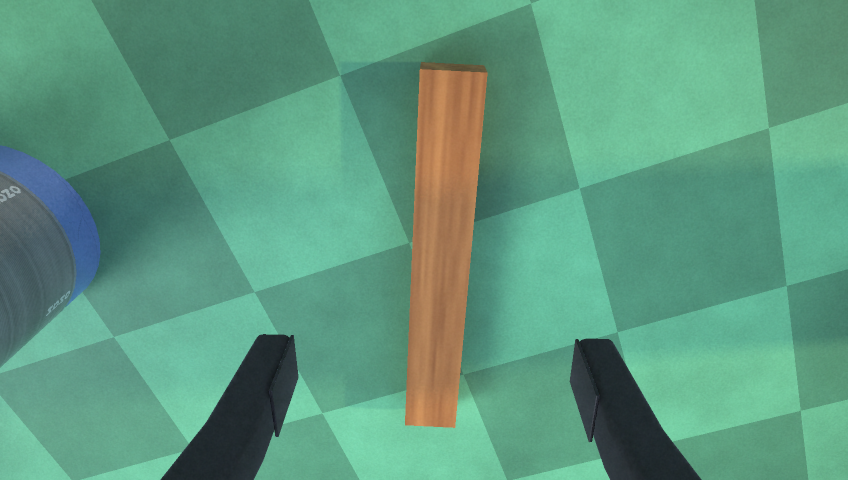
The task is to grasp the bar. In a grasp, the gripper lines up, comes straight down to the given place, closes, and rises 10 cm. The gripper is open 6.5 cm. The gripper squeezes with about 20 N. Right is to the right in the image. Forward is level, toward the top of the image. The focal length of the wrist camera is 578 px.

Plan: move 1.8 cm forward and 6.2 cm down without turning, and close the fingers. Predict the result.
It's held firmly, and lifts cleanly.

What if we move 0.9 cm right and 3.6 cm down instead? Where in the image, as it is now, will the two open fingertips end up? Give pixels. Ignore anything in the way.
(353, 280) and (575, 283)

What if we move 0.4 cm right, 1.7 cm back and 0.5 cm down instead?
(322, 397) and (576, 401)

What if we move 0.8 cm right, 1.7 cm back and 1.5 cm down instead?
(343, 374) and (582, 377)

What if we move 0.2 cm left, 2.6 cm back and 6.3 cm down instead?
(336, 308) and (521, 311)

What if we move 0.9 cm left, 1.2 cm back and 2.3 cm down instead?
(286, 341) and (517, 344)

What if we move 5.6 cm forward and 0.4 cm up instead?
(263, 125) and (609, 127)

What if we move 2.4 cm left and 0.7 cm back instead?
(199, 377) and (467, 381)
